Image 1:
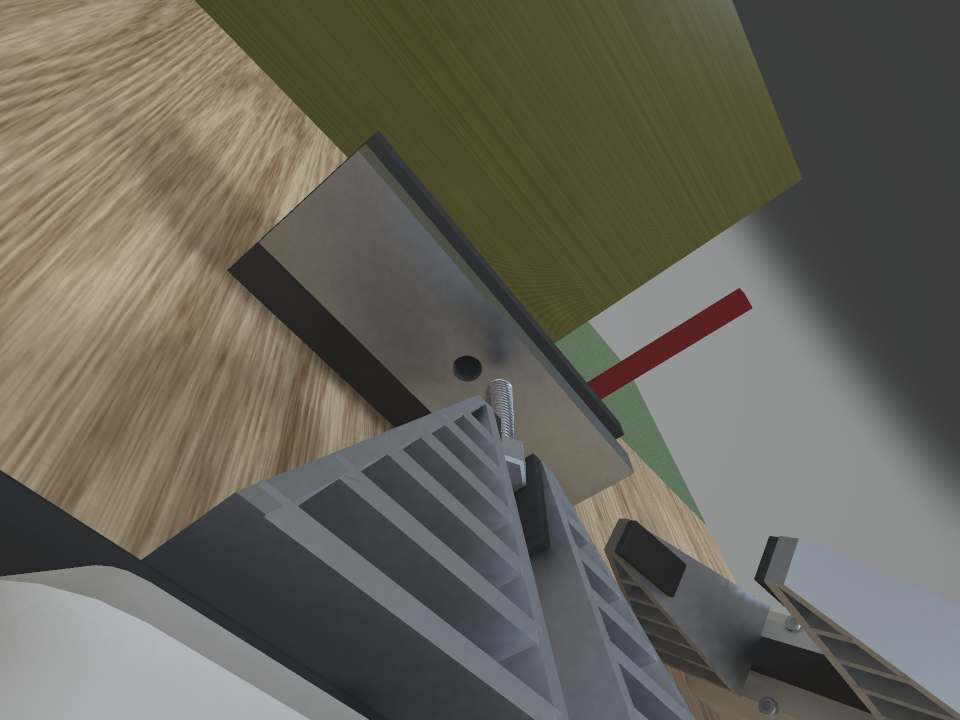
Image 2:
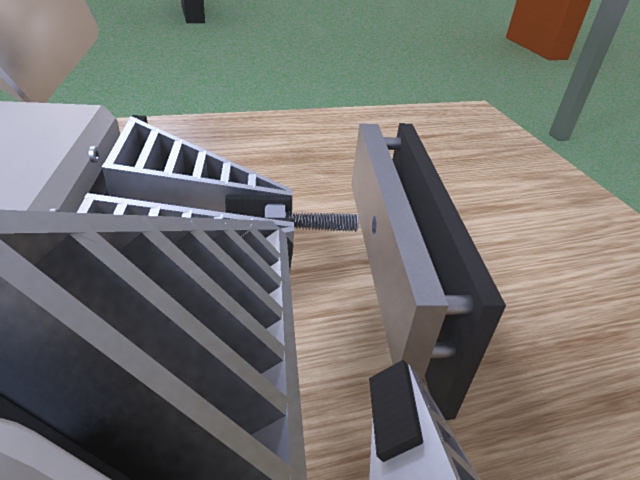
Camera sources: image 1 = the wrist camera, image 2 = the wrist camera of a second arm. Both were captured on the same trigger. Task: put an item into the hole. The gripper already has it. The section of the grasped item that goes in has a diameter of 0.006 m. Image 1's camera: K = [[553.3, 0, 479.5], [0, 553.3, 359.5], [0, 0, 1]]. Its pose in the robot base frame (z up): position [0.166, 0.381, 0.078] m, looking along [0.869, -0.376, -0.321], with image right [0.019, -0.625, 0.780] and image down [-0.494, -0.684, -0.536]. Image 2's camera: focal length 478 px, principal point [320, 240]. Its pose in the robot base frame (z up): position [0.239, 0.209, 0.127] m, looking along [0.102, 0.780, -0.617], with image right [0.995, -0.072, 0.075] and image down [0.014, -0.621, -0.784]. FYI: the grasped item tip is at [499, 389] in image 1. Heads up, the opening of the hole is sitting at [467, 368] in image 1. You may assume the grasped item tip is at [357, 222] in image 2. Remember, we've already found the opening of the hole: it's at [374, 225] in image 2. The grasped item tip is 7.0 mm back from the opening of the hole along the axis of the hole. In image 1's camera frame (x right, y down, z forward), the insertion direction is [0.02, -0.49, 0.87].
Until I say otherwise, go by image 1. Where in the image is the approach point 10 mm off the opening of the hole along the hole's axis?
[465, 392]
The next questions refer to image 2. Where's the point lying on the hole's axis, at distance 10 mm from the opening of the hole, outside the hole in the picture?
[344, 225]
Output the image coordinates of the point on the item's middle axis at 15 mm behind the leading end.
[309, 221]
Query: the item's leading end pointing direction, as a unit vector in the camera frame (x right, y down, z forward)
[1.00, 0.03, 0.08]
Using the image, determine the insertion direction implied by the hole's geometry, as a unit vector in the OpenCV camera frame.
[0.99, 0.01, 0.10]
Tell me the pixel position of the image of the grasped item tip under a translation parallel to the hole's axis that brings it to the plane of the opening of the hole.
[379, 223]
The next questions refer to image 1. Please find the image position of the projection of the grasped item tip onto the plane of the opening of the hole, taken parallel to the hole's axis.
[499, 373]
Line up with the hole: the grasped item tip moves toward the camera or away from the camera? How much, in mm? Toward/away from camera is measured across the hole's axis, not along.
Toward, 0.9 mm
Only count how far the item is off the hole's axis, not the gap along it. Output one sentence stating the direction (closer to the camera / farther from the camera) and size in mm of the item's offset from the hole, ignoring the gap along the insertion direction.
The item is 0.9 mm farther from the camera.
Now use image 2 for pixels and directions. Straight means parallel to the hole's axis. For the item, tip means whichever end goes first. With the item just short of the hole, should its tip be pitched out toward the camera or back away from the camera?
Back away from the camera
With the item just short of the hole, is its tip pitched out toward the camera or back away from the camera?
Out toward the camera
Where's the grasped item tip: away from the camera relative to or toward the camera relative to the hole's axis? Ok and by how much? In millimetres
Toward, 7.3 mm
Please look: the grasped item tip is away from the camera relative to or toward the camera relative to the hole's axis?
Toward
